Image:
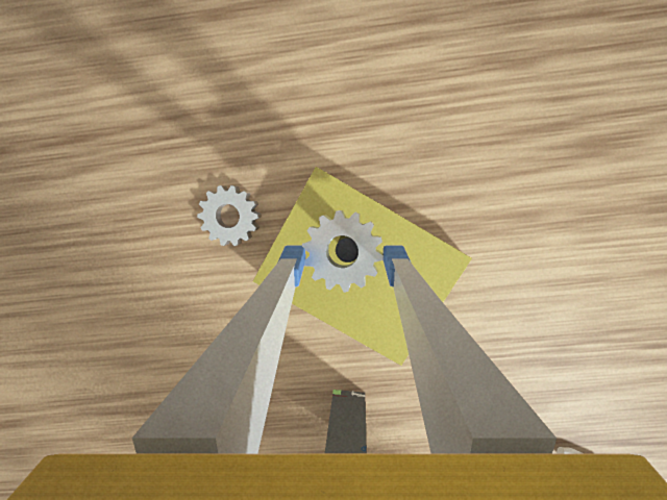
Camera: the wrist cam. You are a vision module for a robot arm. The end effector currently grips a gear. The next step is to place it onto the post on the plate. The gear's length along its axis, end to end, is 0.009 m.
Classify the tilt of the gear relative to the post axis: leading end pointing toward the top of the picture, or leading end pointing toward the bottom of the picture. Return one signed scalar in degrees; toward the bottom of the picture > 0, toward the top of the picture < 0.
2
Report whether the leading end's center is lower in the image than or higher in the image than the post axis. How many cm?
0.1 cm higher
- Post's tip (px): [347, 250]
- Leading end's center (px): [344, 249]
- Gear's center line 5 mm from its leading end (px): [343, 250]
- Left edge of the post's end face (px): [335, 250]
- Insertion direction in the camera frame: [0.04, -0.16, 0.99]
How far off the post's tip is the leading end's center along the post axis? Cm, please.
Can't tell exactly from nearly end-on: about 0 to 0.8 cm. A side view would help.
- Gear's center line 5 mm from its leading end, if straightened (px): [343, 251]
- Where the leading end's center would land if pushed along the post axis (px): [344, 249]
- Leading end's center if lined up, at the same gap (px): [347, 250]
